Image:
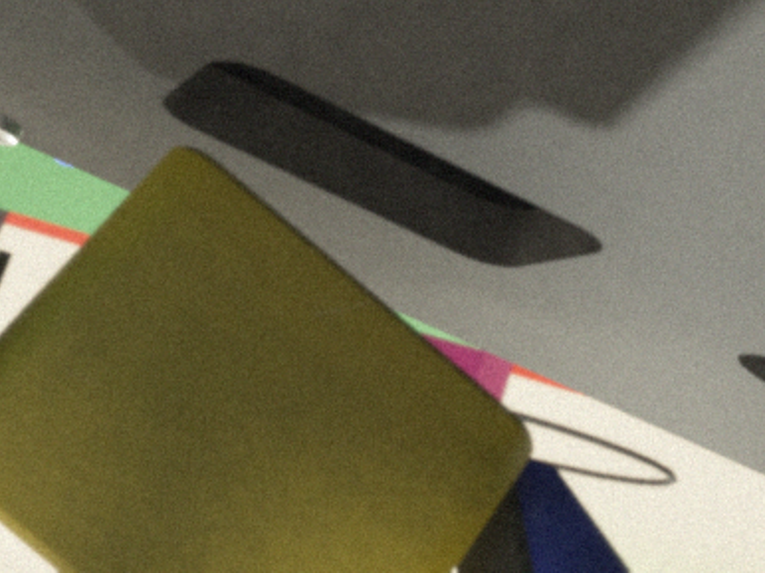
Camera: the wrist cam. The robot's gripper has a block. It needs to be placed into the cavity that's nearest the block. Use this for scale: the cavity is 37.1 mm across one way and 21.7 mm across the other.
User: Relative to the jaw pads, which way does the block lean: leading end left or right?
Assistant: Right
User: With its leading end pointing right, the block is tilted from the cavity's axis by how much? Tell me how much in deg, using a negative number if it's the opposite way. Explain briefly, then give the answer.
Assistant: Leading end at [338, 306]
20 mm back along its center line: [174, 512]
If it were straight, that would be at [249, 555]
The difference has a component of 84.8 px left
At about 13.33 px/mm, that's 84.8 / 13.33 = 6.4 mm
Its tail end leans asin(6.4 / 20) = 19° that way, so its leading end points right
=> 19
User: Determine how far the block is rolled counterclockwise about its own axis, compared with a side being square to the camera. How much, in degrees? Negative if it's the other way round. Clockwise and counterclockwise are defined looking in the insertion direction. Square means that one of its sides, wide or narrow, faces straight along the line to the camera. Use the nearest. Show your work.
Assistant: Across its leading end, its midline runs from [175, 168] to [500, 443]
Square to the camera, that would run from [173, 173] to [505, 442]
So it's rolled about 5° clockwise
=> -5
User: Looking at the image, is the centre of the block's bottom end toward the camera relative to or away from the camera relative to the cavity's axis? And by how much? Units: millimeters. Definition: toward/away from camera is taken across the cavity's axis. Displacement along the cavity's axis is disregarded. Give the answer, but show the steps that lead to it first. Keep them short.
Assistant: Leading end at [338, 306], cavity at [379, 176]
Gap along the axis ≈ 11.9 mm
Pushed straight in, it lands at [385, 174]
Its miss has a component of 3.9 px toward the camera
Scale that way ≈ 3.56 px/mm
Offset = 3.9 / 3.56 = 1.1 mm
=> Toward, 1.1 mm
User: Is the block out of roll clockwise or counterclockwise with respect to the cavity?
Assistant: Counterclockwise
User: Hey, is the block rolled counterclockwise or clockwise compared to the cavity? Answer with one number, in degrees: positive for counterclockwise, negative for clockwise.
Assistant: 11
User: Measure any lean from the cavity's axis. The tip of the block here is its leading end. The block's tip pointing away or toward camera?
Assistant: away
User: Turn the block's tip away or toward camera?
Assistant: toward
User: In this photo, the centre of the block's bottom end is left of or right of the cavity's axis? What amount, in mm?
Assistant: Right, 0.4 mm
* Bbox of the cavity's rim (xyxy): [149, 49, 624, 271]
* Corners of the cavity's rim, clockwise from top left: [149, 108], [225, 49], [624, 248], [494, 271]
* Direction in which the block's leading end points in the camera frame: [0.58, -0.70, 0.41]
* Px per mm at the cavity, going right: 11.7
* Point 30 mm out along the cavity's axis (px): [253, 528]
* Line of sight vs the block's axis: 75°
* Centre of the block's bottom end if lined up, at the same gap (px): [332, 307]
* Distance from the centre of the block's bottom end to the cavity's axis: 1.2 mm
